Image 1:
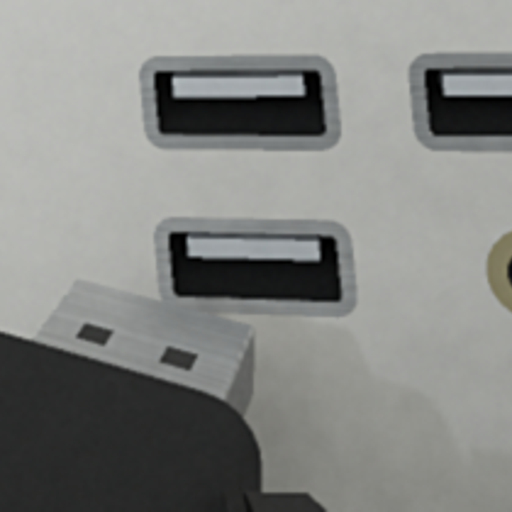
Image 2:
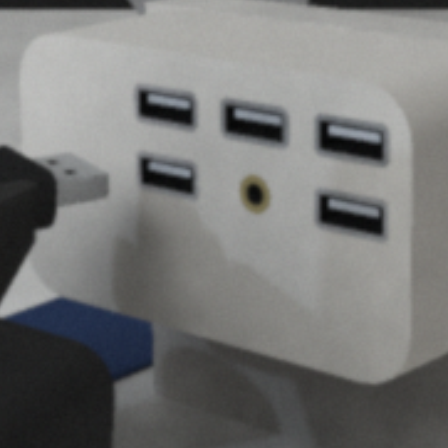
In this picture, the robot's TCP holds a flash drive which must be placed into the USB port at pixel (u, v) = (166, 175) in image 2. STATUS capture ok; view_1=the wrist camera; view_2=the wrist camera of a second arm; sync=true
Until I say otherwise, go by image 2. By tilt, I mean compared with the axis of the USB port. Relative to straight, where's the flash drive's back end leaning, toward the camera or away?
It's leaning away from the camera.

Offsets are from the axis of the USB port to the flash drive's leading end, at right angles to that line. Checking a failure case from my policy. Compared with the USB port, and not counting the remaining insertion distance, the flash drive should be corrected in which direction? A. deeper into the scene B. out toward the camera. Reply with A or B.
B

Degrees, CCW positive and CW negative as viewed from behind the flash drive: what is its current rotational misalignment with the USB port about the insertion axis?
-7°

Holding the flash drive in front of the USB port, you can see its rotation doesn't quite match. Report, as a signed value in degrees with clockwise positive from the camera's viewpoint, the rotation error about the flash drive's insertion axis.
+7 degrees

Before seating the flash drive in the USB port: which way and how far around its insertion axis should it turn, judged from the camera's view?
counterclockwise 7°

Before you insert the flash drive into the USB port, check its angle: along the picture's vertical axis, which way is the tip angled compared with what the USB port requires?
Down

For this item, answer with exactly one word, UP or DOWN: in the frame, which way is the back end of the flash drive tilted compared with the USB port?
UP

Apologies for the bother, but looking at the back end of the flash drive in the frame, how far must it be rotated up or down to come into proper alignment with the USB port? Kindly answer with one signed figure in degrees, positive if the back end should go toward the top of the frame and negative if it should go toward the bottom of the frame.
-4°

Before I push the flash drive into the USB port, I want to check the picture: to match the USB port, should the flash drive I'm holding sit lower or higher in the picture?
lower
